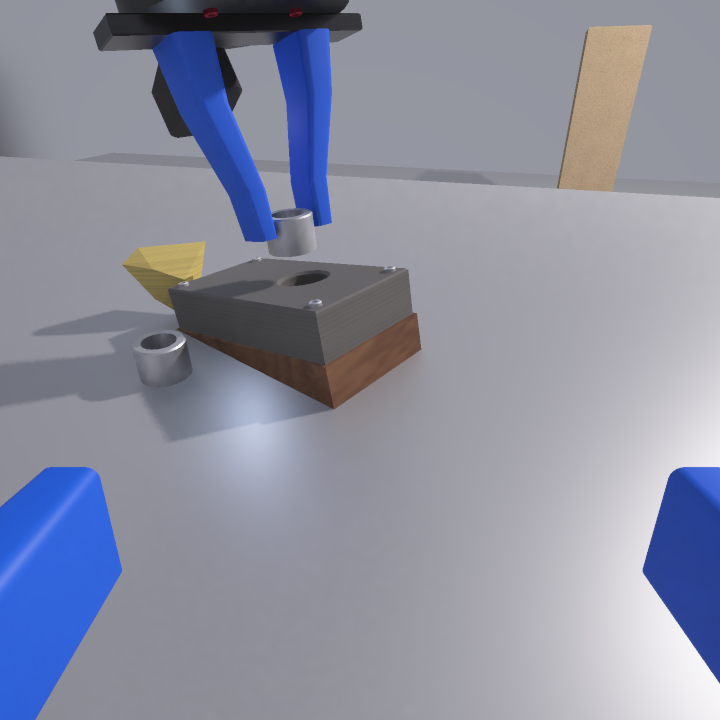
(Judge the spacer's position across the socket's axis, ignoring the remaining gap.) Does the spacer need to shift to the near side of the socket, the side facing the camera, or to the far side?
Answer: near
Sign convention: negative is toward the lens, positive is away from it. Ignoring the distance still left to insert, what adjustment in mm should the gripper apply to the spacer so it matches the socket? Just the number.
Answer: -5
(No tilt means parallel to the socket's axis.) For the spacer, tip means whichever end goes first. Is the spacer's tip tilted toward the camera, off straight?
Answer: No.
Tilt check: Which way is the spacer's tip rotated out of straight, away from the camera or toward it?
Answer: The tip is rotated 5° away from the camera.
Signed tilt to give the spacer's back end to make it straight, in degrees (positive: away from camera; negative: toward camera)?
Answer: +5°
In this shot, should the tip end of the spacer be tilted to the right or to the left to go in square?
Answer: It should be tilted to the right.
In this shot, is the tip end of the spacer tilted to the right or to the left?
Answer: It's tilted to the left.
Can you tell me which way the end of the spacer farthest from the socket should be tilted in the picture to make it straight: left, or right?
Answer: Left
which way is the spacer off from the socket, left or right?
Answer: left
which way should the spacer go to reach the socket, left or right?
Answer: right
